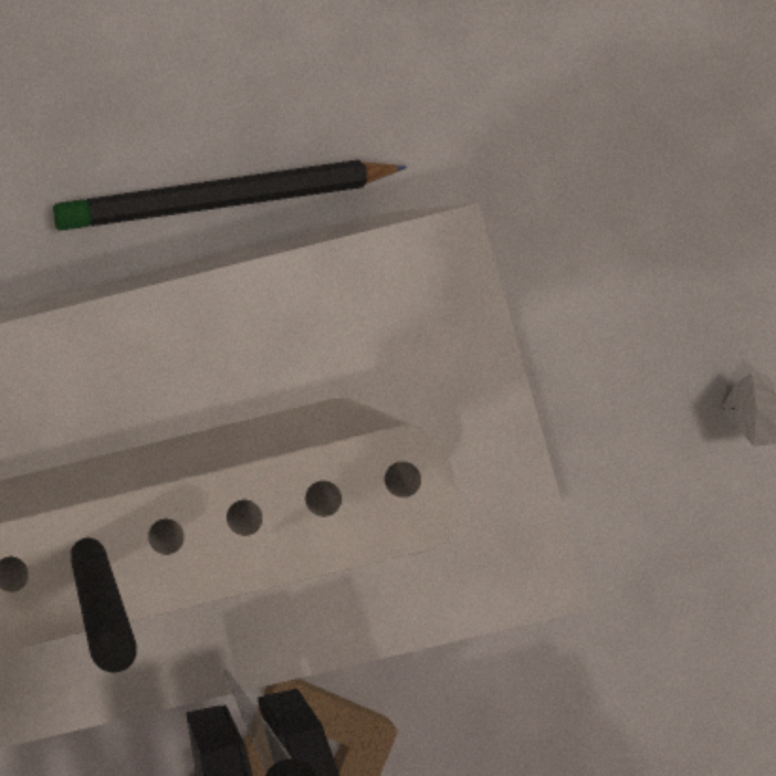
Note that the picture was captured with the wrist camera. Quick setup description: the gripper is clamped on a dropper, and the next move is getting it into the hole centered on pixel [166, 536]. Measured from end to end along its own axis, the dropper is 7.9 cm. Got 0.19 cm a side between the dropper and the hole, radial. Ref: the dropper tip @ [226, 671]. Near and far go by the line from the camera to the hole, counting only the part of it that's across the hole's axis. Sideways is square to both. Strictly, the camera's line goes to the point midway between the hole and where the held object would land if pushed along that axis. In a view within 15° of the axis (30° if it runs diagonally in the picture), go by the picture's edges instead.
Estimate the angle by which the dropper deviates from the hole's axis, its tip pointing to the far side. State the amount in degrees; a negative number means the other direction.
2

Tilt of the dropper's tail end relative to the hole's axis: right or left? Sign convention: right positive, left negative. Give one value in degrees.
1

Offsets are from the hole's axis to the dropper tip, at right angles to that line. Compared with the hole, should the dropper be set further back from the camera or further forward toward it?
Further forward

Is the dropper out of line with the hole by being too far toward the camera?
No
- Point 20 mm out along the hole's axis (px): [184, 570]
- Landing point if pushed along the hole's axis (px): [177, 579]
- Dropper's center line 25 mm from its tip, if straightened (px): [271, 757]
